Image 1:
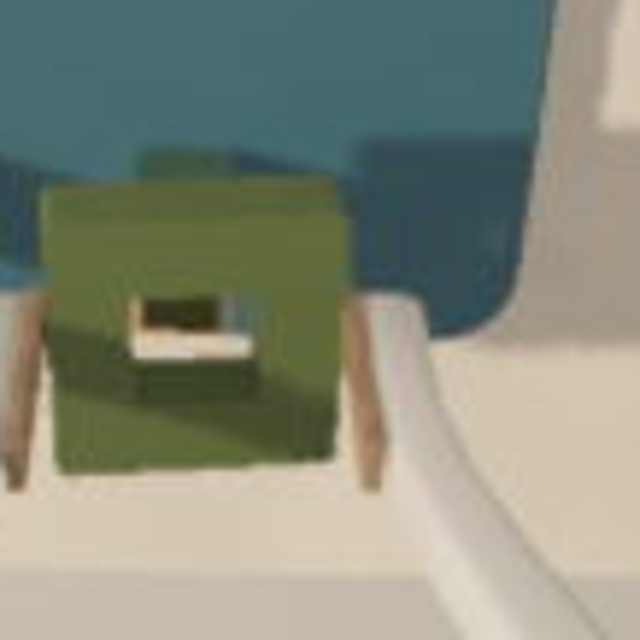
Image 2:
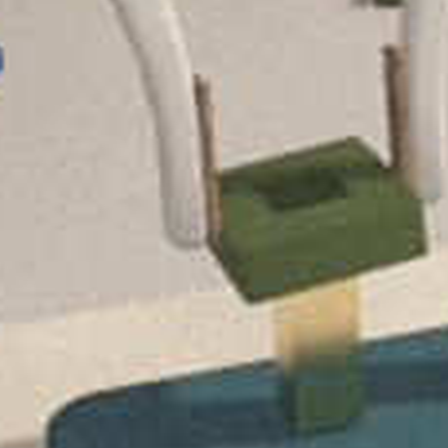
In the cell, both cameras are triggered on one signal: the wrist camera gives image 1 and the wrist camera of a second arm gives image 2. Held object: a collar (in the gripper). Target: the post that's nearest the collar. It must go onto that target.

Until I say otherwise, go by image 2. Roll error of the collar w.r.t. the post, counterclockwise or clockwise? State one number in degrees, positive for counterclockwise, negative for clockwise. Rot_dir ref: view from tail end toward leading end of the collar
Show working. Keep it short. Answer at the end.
Across its leading end, its midline runs from (219, 267) to (396, 218)
Matched to the post, that would run from (218, 266) to (396, 219)
So it's rolled about 2° counterclockwise
Answer: 2

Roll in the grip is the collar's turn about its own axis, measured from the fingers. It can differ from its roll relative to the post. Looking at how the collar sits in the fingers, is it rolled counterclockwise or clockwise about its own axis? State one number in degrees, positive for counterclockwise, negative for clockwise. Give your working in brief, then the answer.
Across its leading end, its midline runs from (219, 267) to (396, 218)
Square in the fingers, that would run from (219, 267) to (396, 218)
So it's rolled about 0°
Answer: 0

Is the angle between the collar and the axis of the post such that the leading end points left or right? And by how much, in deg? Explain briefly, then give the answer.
Leading end at (309, 242)
10 mm back along its center line: (300, 183)
If it were straight, that would be at (306, 182)
The difference has a component of 5.5 px left
At about 6.3 px/mm, that's 5.5 / 6.3 = 0.9 mm
Its tail end leans asin(0.9 / 10) = 5° that way, so its leading end points right
Answer: right, 5 degrees

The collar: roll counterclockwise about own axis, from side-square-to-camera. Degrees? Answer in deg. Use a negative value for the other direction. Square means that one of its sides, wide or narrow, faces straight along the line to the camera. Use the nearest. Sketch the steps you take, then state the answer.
Across its leading end, its midline runs from (219, 267) to (396, 218)
Square to the camera, that would run from (216, 256) to (402, 228)
So it's rolled about 15° counterclockwise
Answer: 15

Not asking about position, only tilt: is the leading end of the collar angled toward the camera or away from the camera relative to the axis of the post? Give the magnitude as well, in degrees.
away, 1 degree

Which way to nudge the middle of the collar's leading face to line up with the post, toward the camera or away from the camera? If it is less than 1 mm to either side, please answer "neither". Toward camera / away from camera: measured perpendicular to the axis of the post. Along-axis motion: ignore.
away

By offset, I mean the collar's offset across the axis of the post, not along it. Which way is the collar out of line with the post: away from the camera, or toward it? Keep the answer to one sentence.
It is out of line toward the camera.
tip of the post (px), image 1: (180, 298)
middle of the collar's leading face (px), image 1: (189, 306)
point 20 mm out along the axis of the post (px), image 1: (178, 403)
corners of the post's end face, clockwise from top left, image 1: (140, 262), (222, 264), (220, 334), (140, 332)
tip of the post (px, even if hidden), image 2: (313, 260)
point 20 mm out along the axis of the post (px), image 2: (307, 141)
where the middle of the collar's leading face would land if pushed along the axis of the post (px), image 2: (310, 264)
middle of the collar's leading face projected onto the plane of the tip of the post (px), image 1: (189, 287)

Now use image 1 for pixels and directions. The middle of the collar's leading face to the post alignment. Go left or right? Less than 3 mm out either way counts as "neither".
neither
